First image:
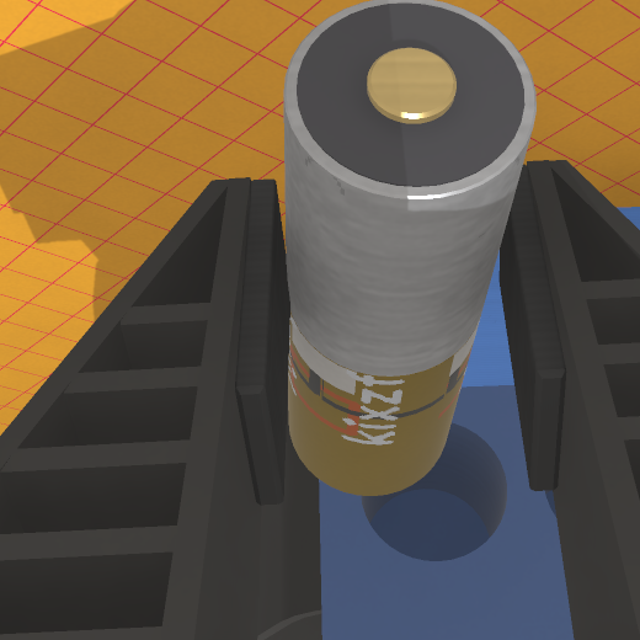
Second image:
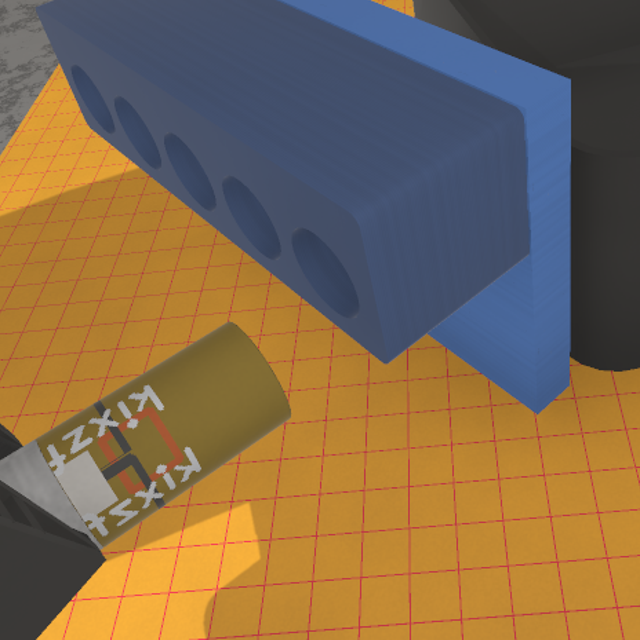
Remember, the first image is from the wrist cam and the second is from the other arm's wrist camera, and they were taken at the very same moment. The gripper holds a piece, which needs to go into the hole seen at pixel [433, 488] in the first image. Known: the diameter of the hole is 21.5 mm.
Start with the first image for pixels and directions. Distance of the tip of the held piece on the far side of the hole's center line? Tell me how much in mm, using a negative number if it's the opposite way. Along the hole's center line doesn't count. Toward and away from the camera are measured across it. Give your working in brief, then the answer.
The first image: tip at (368, 420), hole at (433, 488)
The second image: tip at (260, 369), hole at (324, 273)
Let g be the gap along the axis, d the offset away from the first image's camera, and s the offset to the right in the first image
s ≈ -9.4 mm
In the first image it looks 7.8 mm out along the axis: 0.33 g + 0.94 d + 0.07 s = 7.8
In the second image it looks 19.4 mm out along the axis: 0.94 g + 0.26 d + 0.22 s = 19.4
Solving: g = 22.5 mm, d = 1.1 mm
=> 1.1
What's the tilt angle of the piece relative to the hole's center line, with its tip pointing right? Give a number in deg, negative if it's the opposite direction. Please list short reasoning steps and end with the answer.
Tip at (368, 420)
50 mm back along its center line: (394, 218)
If it were straight, that would be at (362, 222)
The difference has a component of 31.5 px right
At about 10.37 px/mm, that's 31.5 / 10.37 = 3.0 mm
Its tail end leans asin(3.0 / 50) = 3° that way, so its tip points left
=> -3
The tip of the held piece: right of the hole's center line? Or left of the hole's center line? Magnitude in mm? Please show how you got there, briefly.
Tip at (368, 420), hole at (433, 488)
Gap along the axis ≈ 22.5 mm
Pushed straight in, it lands at (370, 478)
Its miss has a component of 63.9 px left
Scale that way ≈ 6.82 px/mm
Offset = 63.9 / 6.82 = 9.4 mm
=> left, 9.4 mm
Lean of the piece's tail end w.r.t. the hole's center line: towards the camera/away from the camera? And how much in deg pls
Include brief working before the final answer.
If it were straight, the piece would be seen about 22° from end-on
It's seen about 23° from end-on
Its tail end leans 23 - 22 = 1° away from the camera, so its tip points towards the camera
=> away, 1°
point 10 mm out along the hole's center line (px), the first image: (436, 464)
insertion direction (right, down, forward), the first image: [0.02, 0.49, 0.87]
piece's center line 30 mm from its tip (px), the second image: (106, 469)
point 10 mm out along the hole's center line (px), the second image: (284, 300)
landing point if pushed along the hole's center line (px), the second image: (354, 302)
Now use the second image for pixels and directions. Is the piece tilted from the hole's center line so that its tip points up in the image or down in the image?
down
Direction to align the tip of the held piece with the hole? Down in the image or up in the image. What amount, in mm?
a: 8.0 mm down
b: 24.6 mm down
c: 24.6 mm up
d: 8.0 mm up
d
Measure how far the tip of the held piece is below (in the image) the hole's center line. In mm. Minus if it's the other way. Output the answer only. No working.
8.0
